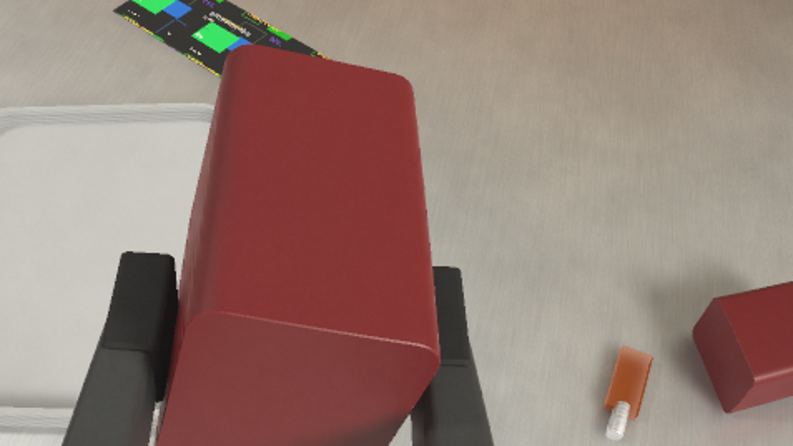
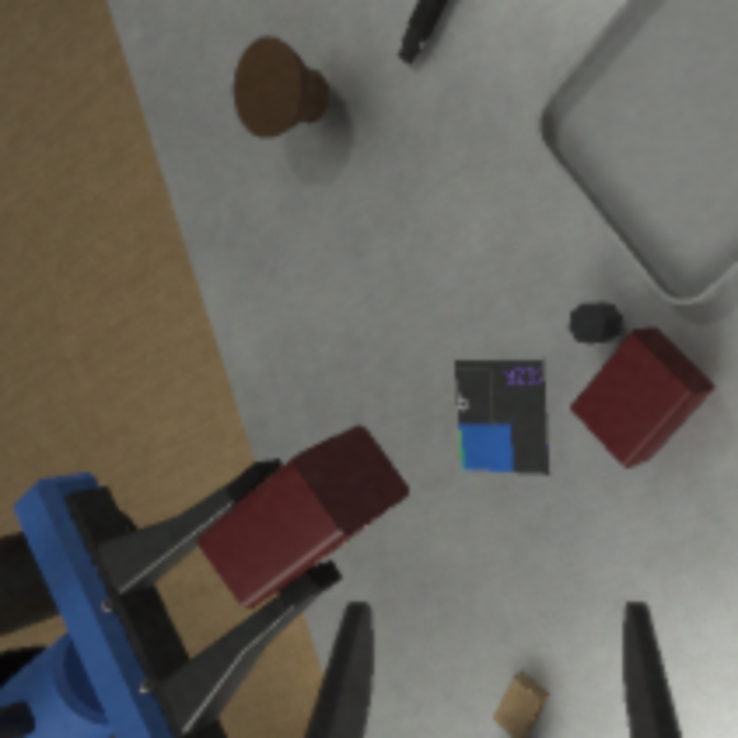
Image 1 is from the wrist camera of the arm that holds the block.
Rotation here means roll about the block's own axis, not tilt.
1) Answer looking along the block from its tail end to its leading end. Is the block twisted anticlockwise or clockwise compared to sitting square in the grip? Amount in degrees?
Clockwise, 11°

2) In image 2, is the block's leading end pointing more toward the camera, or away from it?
Toward
